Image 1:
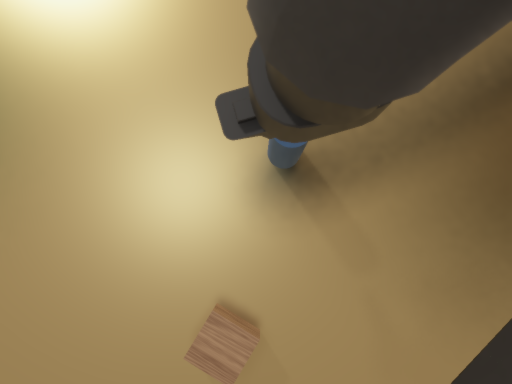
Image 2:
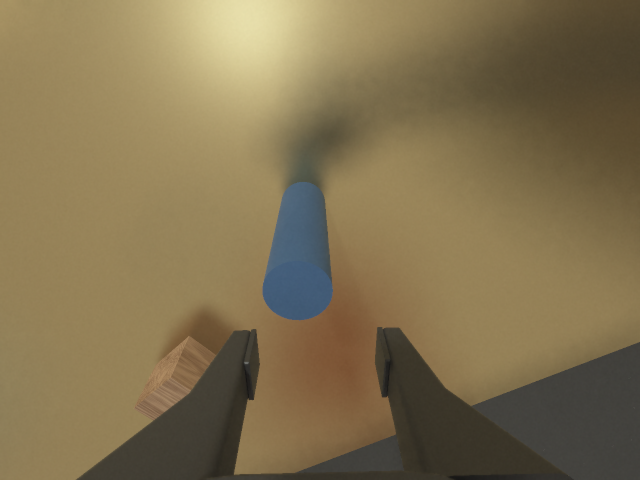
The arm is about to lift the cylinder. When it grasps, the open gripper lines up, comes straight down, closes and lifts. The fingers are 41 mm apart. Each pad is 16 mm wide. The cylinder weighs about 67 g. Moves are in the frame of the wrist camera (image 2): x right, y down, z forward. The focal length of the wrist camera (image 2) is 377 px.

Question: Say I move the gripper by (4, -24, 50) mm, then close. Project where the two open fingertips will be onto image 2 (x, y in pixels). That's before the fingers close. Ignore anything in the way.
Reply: (282, 266) and (367, 265)

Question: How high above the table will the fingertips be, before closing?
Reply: 84 mm

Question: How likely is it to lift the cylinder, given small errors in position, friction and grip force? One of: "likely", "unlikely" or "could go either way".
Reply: unlikely

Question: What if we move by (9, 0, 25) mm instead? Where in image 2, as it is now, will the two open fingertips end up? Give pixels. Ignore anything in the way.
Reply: (290, 329) and (389, 327)

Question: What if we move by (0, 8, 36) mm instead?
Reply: (271, 342) and (363, 340)
